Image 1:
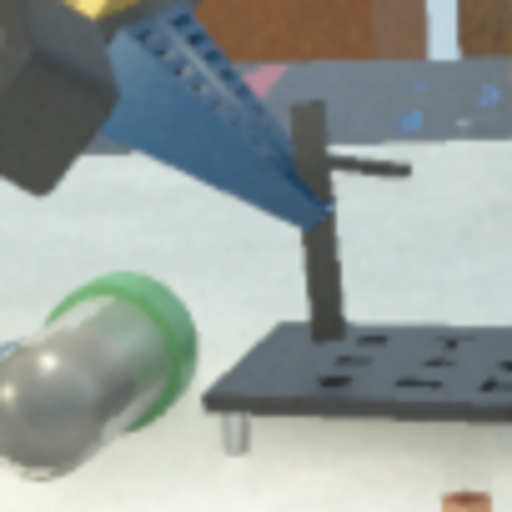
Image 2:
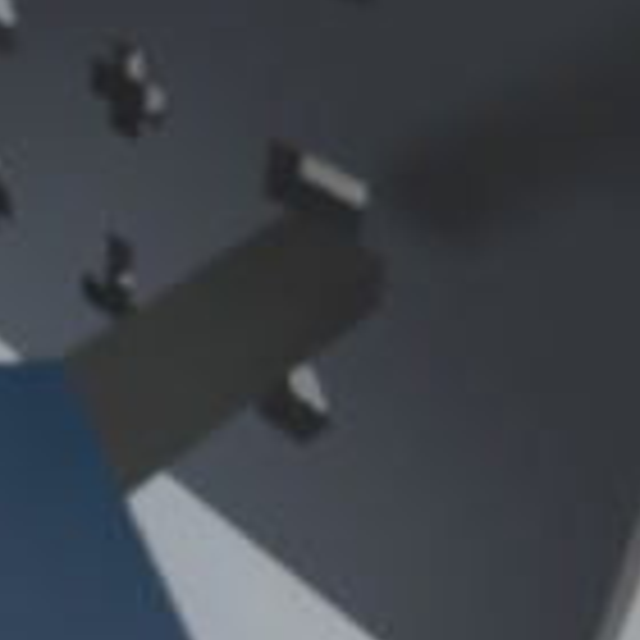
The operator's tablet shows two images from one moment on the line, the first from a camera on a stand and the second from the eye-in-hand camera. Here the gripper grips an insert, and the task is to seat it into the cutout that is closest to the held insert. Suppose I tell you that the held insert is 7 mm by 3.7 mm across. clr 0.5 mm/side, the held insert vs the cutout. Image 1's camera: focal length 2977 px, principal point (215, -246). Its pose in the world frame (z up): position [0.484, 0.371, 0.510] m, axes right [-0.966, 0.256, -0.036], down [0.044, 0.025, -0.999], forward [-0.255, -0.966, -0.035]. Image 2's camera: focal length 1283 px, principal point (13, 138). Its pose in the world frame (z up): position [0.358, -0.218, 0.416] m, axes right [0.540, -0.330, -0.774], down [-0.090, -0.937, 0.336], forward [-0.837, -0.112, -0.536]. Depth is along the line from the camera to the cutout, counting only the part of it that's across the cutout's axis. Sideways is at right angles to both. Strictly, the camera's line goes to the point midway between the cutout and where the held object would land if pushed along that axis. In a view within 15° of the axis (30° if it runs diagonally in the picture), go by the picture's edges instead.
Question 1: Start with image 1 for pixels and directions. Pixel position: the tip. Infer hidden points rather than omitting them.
(329, 340)
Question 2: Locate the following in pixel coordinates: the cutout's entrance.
(354, 360)
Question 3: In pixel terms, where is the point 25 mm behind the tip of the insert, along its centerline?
(318, 226)
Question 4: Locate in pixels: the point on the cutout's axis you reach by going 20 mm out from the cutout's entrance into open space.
(351, 268)
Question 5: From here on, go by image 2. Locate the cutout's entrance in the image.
(311, 191)
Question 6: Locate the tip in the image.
(338, 255)
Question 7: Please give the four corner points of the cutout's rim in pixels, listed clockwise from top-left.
(269, 137), (365, 187), (356, 247), (262, 195)
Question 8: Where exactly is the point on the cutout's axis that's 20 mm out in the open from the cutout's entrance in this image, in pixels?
(88, 314)
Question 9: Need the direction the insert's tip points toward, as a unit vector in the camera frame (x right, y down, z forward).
[0.74, -0.36, 0.58]
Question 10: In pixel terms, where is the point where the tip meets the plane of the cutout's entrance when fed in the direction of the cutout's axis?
(378, 230)
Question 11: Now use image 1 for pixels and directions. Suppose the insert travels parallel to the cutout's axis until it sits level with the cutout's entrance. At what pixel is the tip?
(330, 359)
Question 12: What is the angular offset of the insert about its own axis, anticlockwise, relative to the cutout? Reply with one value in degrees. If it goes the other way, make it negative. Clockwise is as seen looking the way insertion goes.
-0.5
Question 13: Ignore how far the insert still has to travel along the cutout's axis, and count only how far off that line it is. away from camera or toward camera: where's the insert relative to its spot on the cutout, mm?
away from camera, 1.5 mm
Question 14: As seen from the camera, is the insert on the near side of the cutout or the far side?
far
